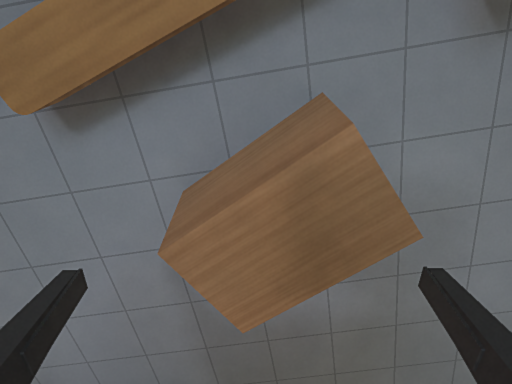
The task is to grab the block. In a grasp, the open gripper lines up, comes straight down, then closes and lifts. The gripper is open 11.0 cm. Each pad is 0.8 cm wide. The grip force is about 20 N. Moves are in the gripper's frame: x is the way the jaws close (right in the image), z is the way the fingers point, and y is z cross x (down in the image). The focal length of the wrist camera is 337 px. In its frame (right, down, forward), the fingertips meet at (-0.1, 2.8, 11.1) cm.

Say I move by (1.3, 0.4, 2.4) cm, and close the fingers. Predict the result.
It slips out as the fingers close.
